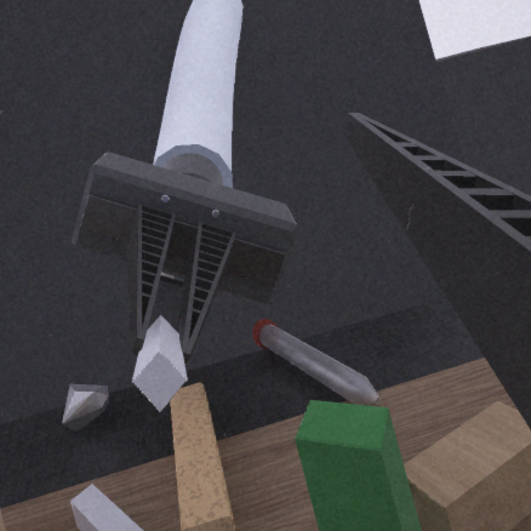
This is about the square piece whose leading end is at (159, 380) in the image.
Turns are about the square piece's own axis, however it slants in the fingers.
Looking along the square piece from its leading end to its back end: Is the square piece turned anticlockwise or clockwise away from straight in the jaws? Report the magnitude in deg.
clockwise, 27°
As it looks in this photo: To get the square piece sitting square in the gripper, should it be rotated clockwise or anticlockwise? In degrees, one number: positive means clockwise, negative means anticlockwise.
-27
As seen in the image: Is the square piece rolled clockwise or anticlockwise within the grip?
clockwise
